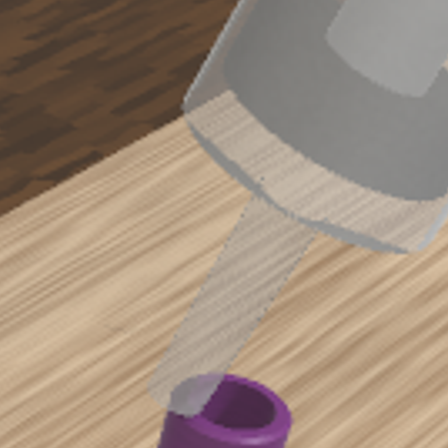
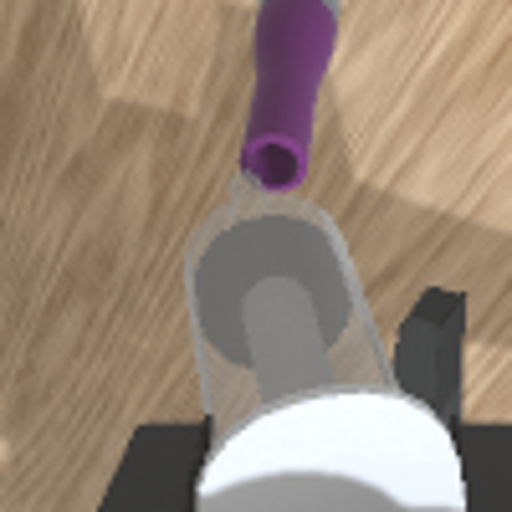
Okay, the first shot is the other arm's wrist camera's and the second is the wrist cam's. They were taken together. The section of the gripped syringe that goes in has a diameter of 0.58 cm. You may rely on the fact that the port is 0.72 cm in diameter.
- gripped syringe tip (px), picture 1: (174, 397)
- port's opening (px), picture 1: (233, 404)
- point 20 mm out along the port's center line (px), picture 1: (289, 205)
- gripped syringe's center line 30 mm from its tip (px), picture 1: (348, 109)
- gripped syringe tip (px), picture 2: (244, 184)
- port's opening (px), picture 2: (273, 165)
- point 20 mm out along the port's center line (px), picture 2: (260, 243)
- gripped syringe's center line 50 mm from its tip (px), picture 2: (294, 376)
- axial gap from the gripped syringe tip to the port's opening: 0.7 mm
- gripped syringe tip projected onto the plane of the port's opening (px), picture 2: (245, 181)
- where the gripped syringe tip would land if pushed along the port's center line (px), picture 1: (172, 404)
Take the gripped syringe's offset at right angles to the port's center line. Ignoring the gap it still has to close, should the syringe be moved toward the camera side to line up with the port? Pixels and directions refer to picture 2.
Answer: Yes
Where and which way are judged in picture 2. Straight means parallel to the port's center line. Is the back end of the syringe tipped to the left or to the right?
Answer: right
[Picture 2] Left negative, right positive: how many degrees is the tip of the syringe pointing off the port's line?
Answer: -11.3°
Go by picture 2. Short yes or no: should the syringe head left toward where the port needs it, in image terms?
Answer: No
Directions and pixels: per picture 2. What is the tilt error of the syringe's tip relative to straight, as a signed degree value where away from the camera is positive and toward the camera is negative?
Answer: +8.1°
